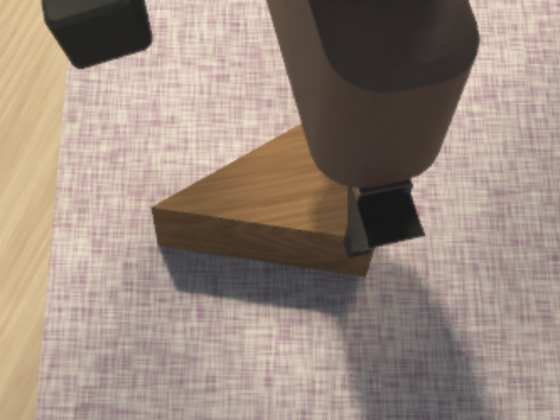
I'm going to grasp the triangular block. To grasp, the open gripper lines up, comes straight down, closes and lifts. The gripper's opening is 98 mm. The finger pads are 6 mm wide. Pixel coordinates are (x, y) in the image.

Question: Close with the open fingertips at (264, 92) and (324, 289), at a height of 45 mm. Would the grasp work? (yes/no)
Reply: no
